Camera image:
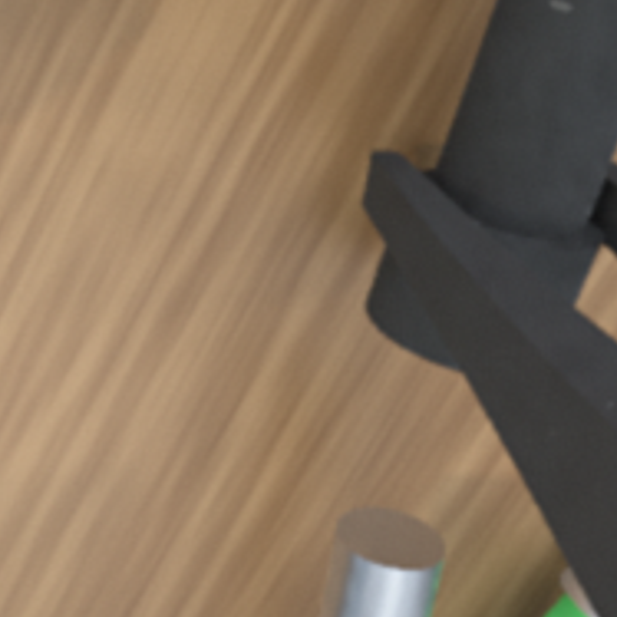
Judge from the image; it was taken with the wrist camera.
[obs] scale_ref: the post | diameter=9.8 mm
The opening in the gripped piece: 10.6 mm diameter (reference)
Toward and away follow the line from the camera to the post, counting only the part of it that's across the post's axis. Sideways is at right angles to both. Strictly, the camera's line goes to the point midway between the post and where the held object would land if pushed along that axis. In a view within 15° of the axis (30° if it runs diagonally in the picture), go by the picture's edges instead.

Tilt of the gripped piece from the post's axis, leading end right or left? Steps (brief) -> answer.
Leading end at (454, 334)
30 mm back along its center line: (574, 26)
If it were straight, that would be at (523, 22)
The difference has a component of 51.7 px right
At about 13.32 px/mm, that's 51.7 / 13.32 = 3.9 mm
Its back end leans asin(3.9 / 30) = 7° that way, so its leading end points left
Answer: Left
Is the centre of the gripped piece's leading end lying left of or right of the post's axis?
Right
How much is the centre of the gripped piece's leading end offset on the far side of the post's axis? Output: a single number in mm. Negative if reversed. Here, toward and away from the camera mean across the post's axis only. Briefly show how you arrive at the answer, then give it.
Leading end at (454, 334), post at (390, 537)
Gap along the axis ≈ 19.8 mm
Pushed straight on, it lands at (416, 510)
Its miss has a component of 33.4 px away from the camera
Scale that way ≈ 5.74 px/mm
Offset = 33.4 / 5.74 = 5.8 mm
Answer: 5.8
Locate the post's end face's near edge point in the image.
(383, 567)
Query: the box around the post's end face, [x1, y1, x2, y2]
[336, 507, 445, 570]
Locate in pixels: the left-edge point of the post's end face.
(336, 523)
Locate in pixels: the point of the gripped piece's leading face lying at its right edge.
(549, 365)
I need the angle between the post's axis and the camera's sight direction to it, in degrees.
56°
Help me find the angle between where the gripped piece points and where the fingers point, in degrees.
89°
